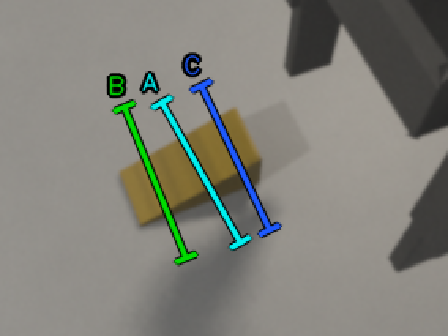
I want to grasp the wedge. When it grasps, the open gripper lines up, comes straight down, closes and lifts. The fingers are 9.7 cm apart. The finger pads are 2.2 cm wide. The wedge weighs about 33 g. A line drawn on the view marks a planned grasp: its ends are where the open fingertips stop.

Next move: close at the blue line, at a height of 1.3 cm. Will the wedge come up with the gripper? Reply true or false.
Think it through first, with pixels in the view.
Open fingertips: (201, 85) and (269, 229)
Way in: clear.
The fingers overlap it by 1.4 cm from their tips.
Width at the pads: 3.4 cm
Once gripped, the pads press on it head-on.
Weight: about 33 g
Center of mass: (204, 164), 1.9 cm horizontally from the middle of where it's gripped
The pads can hold that.
Answer: true
